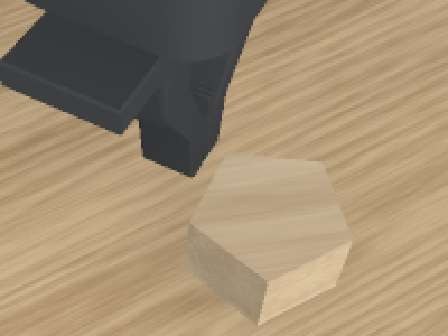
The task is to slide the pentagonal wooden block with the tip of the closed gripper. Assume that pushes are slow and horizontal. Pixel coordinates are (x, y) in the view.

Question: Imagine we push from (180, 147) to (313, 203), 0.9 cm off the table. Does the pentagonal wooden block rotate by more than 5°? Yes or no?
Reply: Yes

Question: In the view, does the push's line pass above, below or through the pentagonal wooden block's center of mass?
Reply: Above it

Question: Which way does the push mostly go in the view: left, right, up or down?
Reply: right
